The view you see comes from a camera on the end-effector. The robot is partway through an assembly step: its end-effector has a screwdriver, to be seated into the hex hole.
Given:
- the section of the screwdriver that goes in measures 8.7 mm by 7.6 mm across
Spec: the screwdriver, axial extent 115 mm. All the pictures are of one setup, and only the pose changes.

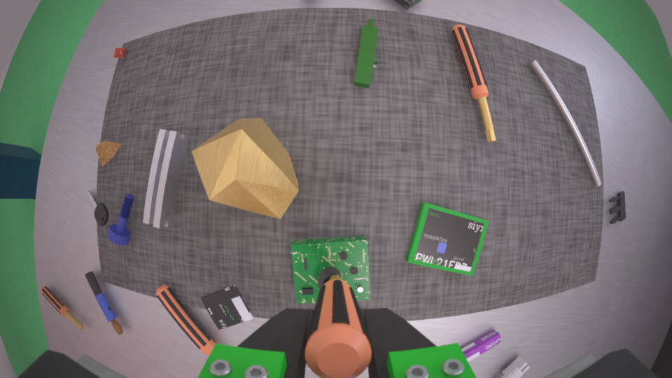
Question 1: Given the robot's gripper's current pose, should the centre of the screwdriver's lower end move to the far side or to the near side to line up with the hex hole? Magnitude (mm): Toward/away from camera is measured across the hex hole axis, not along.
Far side, 3.3 mm
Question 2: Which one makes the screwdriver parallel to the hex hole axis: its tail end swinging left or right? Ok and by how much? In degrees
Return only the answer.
0°
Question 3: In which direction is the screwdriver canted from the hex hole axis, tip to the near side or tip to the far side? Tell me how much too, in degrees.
Far side, 10°
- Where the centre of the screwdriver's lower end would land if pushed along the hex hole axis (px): (335, 278)

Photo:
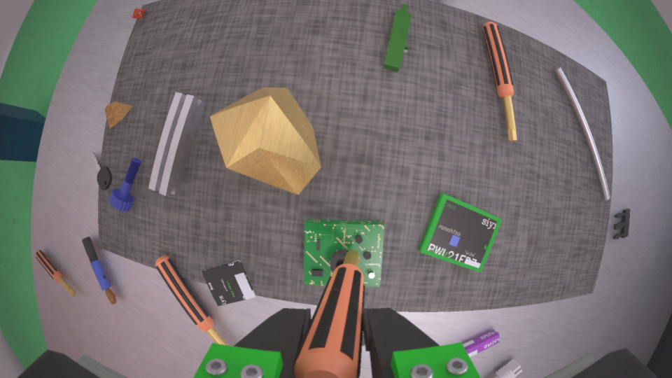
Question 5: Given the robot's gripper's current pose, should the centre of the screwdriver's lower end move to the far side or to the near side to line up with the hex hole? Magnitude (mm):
Far side, 6.2 mm
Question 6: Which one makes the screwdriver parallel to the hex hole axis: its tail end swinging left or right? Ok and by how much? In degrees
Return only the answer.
Right, 7°
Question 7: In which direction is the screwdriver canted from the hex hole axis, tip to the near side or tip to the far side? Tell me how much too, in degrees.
Far side, 1°
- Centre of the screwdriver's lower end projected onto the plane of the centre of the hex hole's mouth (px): (352, 254)
